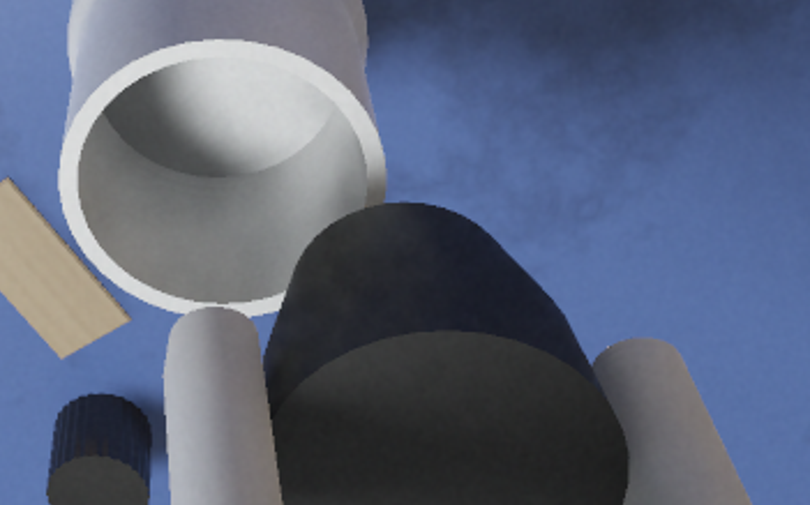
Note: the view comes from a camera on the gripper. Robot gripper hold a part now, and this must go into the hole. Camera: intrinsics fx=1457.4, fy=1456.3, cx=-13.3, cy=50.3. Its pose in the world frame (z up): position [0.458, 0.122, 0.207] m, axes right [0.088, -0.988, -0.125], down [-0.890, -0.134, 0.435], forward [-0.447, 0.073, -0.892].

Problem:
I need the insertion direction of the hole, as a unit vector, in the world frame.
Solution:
[0.00, 0.00, -1.00]
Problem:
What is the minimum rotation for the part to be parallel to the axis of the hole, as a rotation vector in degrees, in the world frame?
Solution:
[0, 0, 0]
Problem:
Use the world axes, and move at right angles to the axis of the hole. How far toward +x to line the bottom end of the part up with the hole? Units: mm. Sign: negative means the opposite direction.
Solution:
7.8
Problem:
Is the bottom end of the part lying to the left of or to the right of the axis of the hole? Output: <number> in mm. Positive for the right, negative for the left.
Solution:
18.5
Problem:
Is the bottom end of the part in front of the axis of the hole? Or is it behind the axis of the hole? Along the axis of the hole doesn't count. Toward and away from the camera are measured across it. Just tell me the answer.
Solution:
Behind
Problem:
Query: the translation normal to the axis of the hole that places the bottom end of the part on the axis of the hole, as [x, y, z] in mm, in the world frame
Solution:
[7.8, 21.6, 0.0]
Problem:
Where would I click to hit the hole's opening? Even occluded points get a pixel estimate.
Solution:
(220, 185)
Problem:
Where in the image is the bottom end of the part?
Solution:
(400, 294)
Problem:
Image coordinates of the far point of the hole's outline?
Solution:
(238, 303)
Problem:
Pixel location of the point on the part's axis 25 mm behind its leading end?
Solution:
(432, 442)
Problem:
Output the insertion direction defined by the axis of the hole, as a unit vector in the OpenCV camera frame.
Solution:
[0.13, -0.44, 0.89]
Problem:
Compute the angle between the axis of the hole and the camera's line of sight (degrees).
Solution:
31.0°
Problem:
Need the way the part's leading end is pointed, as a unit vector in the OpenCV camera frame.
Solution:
[0.13, -0.44, 0.89]
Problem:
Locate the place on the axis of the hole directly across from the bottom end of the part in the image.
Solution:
(221, 210)
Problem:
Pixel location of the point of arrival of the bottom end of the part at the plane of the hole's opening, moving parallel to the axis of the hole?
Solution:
(394, 267)
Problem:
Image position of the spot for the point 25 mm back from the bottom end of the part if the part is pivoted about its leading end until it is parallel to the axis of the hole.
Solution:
(432, 442)
